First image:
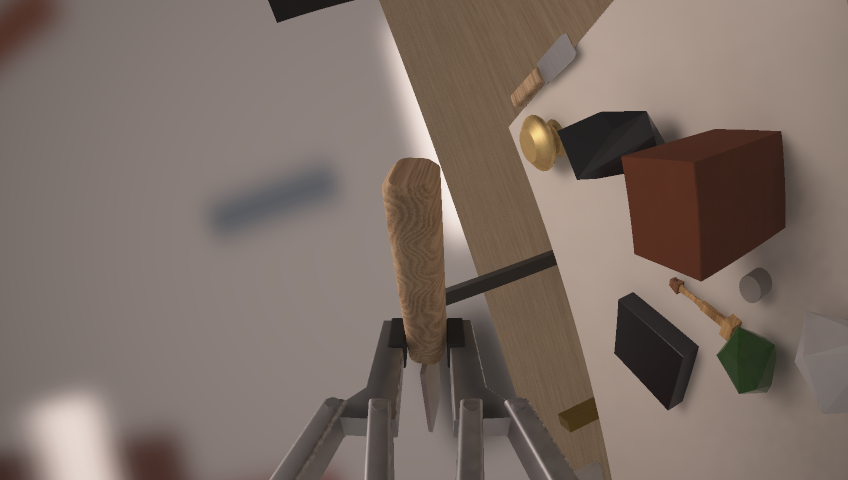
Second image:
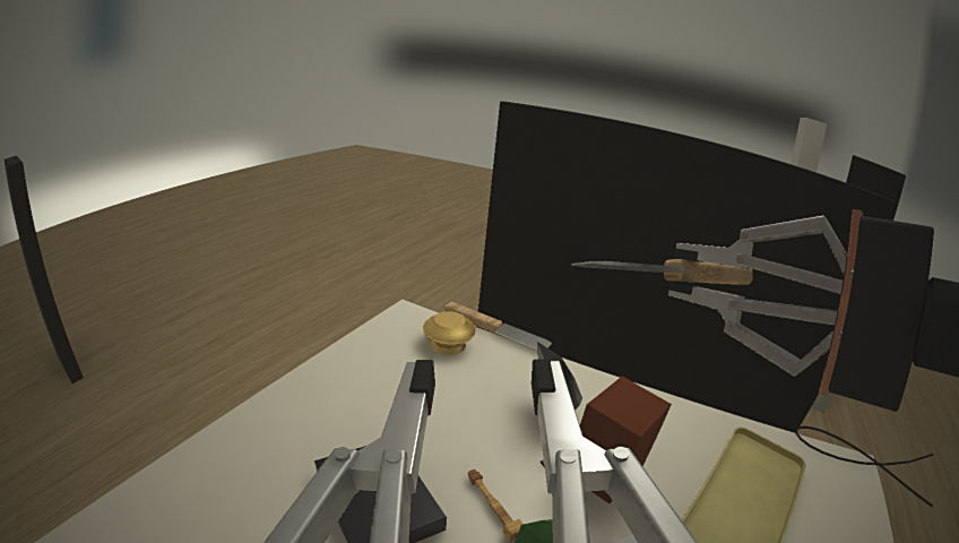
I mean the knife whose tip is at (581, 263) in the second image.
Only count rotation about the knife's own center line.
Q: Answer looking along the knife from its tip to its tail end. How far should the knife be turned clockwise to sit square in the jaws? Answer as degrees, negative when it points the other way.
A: +11

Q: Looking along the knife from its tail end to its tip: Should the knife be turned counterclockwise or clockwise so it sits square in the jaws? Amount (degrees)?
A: counterclockwise, 11°
